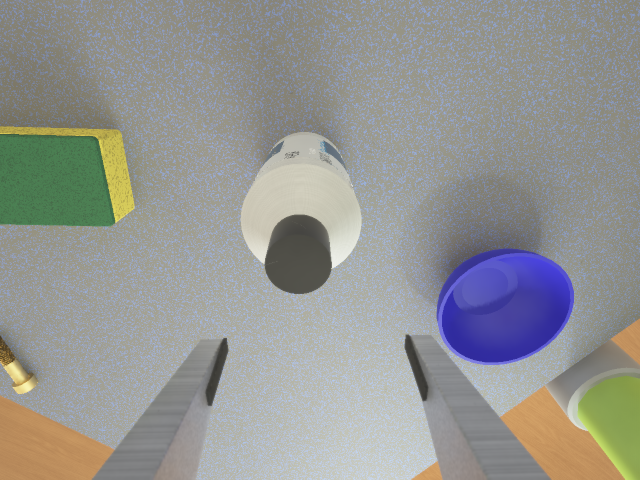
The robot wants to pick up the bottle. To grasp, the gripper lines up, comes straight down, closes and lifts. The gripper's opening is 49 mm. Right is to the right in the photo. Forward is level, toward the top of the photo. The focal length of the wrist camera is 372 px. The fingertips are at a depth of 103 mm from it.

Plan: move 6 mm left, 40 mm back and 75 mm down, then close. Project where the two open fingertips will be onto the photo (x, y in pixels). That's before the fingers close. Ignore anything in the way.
(253, 309) and (350, 307)

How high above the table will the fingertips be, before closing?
137 mm

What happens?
The fingers miss it, and close on air.

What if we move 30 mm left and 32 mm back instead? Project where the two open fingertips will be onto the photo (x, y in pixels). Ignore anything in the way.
(142, 426) and (300, 423)

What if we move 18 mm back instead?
(234, 393) and (399, 390)

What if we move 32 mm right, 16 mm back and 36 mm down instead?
(336, 314) and (462, 311)

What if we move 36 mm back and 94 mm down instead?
(270, 283) and (359, 282)

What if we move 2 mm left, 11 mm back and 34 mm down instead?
(244, 307) and (375, 305)

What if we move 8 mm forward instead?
(224, 321) and (407, 317)
